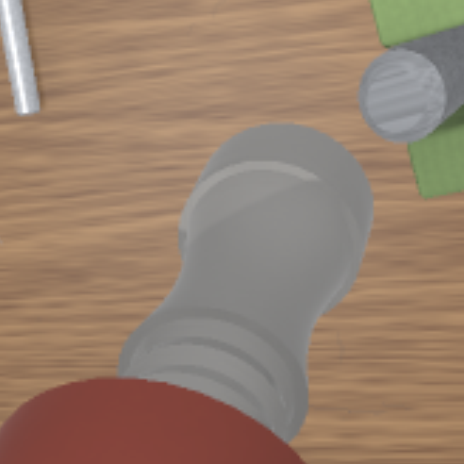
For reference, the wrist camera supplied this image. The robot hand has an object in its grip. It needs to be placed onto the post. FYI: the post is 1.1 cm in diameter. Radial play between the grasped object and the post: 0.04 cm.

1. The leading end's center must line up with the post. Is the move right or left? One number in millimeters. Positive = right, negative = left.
0

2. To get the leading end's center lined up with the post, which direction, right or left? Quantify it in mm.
0 mm

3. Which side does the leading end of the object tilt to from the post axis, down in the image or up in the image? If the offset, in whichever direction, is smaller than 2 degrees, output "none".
up

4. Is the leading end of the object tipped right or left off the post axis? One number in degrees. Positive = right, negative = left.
-16

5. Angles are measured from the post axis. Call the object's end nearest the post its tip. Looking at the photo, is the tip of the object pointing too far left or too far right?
It's pointing too far left.

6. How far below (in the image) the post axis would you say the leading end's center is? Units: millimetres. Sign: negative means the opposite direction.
2

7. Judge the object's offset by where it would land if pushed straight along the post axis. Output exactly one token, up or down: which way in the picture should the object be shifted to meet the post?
up

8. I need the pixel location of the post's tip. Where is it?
(394, 102)

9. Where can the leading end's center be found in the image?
(284, 206)

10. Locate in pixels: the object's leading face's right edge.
(373, 216)

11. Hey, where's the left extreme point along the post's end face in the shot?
(366, 96)

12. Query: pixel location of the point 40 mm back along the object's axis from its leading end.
(185, 454)

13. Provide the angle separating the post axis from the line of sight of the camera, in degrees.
28 degrees

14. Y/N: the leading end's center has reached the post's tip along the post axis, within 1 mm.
no

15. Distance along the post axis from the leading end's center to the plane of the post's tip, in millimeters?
28 mm

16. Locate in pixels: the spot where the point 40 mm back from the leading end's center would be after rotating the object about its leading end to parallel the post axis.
(59, 387)

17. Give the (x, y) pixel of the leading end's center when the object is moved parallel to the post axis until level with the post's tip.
(389, 122)
